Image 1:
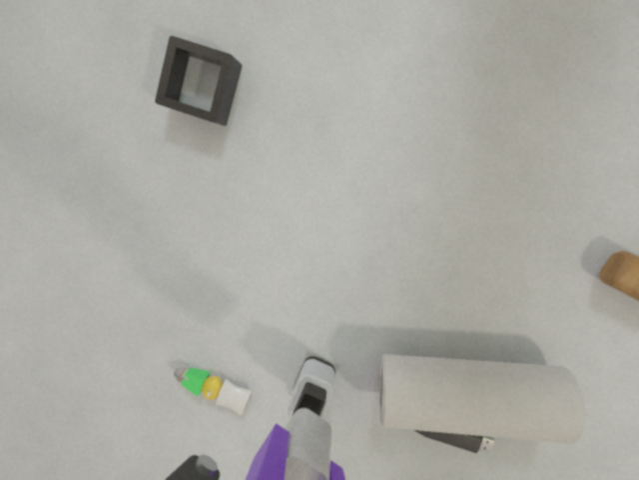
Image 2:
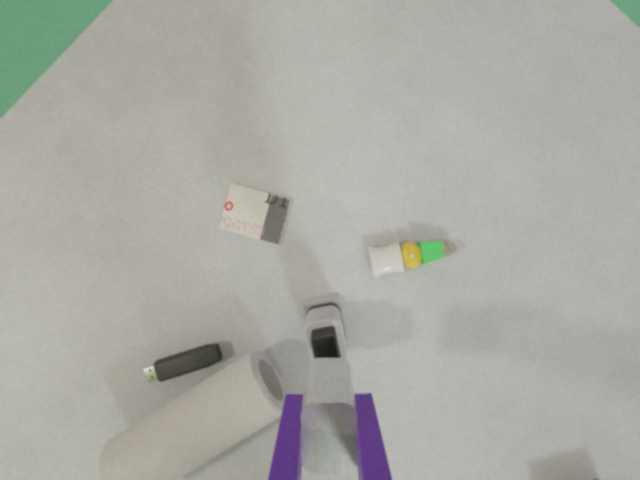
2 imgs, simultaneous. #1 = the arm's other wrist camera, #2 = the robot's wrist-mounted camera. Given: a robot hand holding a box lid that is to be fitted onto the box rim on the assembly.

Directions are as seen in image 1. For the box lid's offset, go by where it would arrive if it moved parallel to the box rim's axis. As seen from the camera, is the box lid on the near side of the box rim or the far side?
near

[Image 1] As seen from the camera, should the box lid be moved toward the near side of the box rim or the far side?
far

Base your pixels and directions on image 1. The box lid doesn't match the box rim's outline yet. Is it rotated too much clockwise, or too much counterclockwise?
It's rotated too much clockwise.

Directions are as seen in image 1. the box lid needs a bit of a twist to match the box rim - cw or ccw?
ccw
